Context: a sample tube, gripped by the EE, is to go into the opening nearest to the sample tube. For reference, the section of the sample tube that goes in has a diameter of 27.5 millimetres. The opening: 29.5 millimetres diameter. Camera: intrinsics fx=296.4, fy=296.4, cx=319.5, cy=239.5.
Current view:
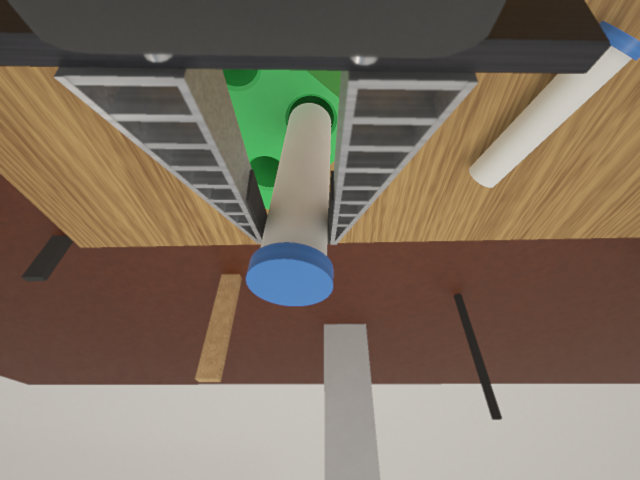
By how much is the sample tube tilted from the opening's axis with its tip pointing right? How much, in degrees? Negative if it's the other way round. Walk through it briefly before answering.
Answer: Tip at (310, 123)
50 mm back along its center line: (304, 169)
If it were straight, that would be at (307, 171)
The difference has a component of 3.4 px left
At about 1.85 px/mm, that's 3.4 / 1.85 = 1.8 mm
Its rear end leans asin(1.8 / 50) = 2° that way, so its tip points right
Final answer: 2
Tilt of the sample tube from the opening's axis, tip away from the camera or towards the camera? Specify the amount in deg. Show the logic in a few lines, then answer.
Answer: Tip at (310, 123)
50 mm back along its center line: (304, 169)
If it were straight, that would be at (307, 171)
The difference has a component of 1.7 px towards the camera
At about 1.5 px/mm, that's 1.7 / 1.5 = 1.1 mm
Its rear end leans asin(1.1 / 50) = 1° that way, so its tip points away from the camera
Final answer: 1° away
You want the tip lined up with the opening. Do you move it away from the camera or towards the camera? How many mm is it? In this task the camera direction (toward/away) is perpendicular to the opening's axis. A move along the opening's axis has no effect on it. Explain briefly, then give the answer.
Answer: Tip at (310, 123), opening at (311, 120)
Gap along the axis ≈ 0.7 mm
Pushed straight in, it lands at (310, 122)
Its miss has a component of 2.9 px away from the camera
Scale that way ≈ 1.45 px/mm
Offset = 2.9 / 1.45 = 2.0 mm
Final answer: 2.0 mm towards
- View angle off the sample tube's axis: 28°
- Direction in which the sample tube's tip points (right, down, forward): [0.04, -0.76, 0.65]
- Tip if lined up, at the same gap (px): (311, 120)
